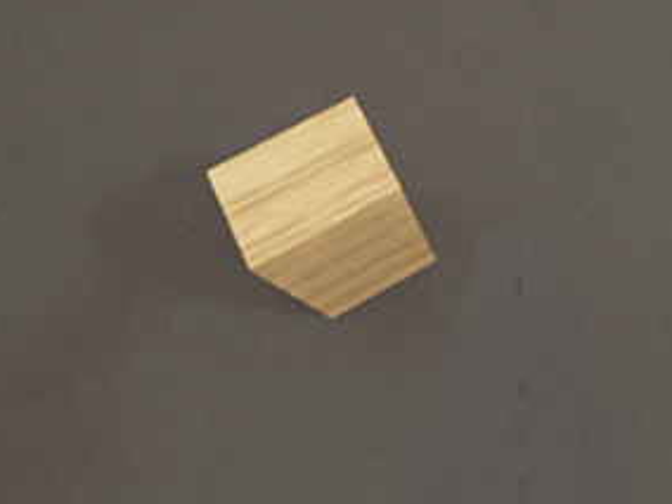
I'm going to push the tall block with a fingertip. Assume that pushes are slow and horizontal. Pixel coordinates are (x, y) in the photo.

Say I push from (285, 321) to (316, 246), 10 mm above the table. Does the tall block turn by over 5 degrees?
Yes
